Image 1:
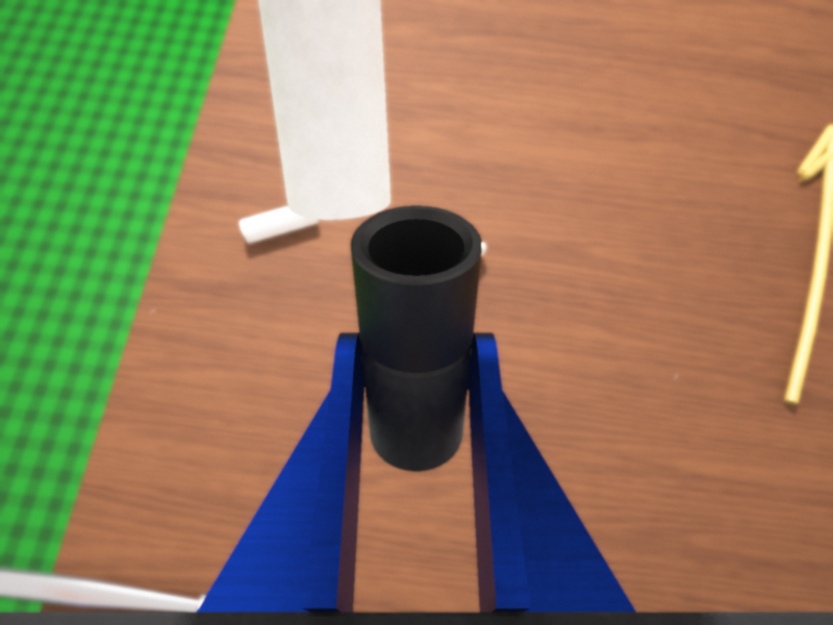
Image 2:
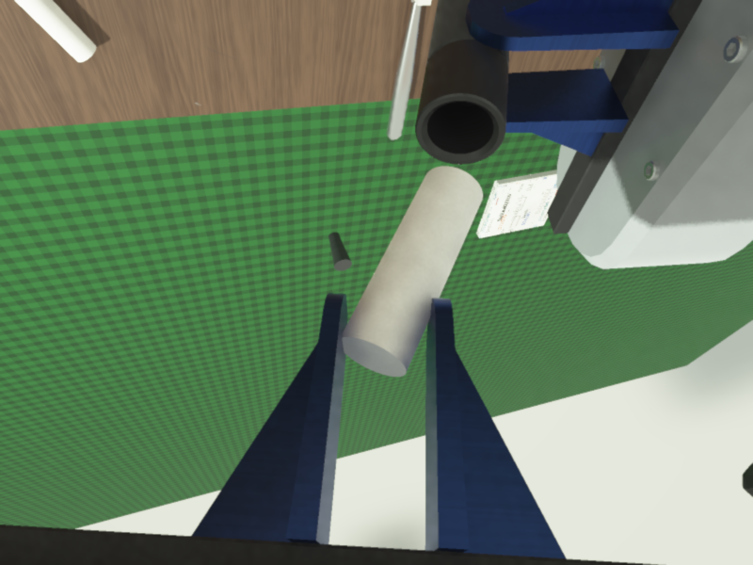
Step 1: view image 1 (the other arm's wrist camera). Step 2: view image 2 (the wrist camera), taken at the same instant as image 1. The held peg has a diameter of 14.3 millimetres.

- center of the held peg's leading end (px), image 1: (339, 202)
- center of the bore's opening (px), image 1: (416, 239)
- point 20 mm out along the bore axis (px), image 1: (416, 109)
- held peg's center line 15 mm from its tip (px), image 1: (328, 88)
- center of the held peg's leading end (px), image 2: (452, 189)
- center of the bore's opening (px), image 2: (459, 132)
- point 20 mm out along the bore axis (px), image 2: (451, 201)
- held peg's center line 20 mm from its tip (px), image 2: (421, 255)
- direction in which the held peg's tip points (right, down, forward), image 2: [0.41, -0.79, 0.45]
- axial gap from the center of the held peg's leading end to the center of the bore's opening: 6.9 mm
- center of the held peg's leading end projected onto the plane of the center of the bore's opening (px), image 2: (455, 168)
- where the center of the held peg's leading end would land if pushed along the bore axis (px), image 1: (344, 242)
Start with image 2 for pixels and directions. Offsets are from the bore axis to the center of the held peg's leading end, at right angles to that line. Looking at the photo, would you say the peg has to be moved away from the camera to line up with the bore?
No
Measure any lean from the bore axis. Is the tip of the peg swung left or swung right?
It's swung right.
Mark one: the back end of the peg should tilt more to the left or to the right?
right
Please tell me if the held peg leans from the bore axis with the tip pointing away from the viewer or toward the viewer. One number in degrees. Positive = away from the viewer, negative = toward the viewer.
-1
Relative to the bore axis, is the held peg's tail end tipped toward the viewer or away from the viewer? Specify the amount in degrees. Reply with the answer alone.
1° away
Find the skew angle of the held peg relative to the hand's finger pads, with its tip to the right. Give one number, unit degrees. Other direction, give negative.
21
